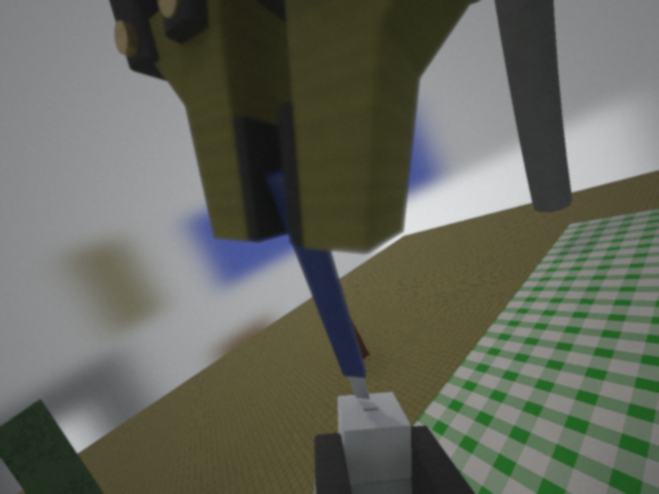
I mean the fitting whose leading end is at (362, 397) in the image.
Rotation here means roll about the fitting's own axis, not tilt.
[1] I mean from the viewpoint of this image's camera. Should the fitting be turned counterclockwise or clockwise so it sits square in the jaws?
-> Clockwise
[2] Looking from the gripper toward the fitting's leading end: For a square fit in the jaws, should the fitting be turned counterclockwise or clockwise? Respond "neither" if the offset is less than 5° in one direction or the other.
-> Clockwise
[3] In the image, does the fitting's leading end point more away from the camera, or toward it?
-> Away
